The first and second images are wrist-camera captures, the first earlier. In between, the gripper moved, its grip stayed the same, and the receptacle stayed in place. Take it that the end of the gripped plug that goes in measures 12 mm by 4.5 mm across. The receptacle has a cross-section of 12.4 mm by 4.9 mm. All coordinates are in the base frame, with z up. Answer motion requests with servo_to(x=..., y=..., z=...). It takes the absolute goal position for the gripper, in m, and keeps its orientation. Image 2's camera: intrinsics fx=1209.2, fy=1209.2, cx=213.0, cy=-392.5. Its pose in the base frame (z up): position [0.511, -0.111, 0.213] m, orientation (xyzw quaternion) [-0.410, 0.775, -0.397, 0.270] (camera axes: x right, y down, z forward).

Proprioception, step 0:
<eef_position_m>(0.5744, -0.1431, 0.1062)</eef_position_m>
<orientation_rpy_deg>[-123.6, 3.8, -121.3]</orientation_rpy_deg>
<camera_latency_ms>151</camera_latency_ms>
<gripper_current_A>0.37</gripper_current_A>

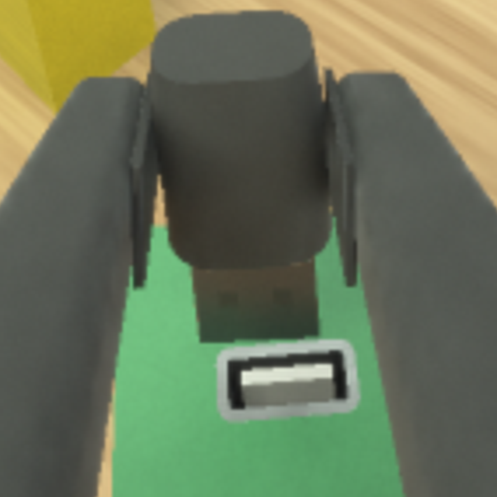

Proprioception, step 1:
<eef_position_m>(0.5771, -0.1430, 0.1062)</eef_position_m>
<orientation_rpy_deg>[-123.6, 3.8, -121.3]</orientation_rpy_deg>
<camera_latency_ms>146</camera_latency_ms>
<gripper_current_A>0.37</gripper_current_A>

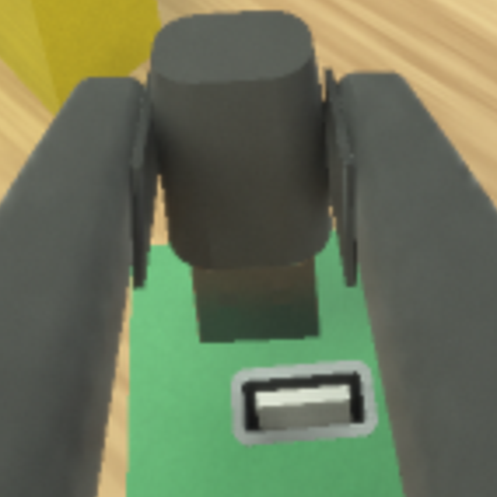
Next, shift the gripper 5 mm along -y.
servo_to(x=0.5771, y=-0.1480, z=0.1062)

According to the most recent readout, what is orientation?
[-123.6, 3.8, -121.3]

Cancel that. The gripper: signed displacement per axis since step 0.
(0.0027, 0.0001, 0.0000)
